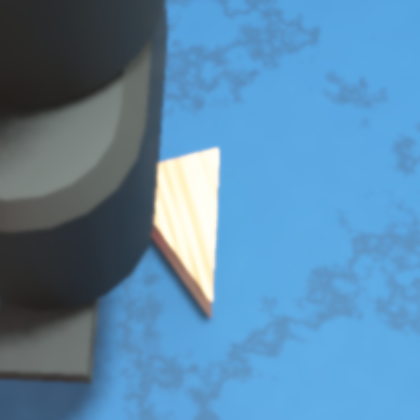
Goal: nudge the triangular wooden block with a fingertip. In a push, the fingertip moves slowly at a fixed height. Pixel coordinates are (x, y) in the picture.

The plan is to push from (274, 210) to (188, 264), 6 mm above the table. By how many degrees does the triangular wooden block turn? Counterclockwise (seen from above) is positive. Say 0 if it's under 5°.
-28
